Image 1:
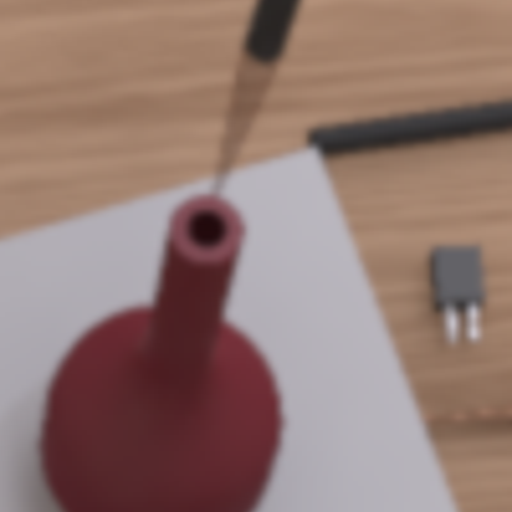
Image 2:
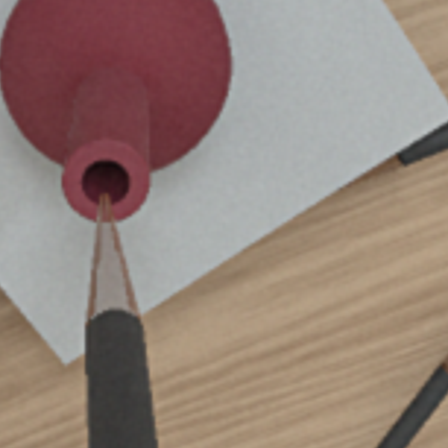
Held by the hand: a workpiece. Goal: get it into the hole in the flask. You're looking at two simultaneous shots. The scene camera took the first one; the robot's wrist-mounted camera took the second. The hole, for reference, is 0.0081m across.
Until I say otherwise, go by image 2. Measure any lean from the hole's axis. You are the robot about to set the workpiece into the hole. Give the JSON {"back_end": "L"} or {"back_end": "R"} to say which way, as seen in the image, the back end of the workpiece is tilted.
{"back_end": "R"}
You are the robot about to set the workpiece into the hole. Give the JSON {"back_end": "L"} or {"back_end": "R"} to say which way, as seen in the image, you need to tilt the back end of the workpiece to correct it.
{"back_end": "L"}
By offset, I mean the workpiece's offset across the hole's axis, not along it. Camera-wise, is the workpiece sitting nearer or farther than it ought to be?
nearer
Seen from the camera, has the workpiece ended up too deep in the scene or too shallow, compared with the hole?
Too shallow
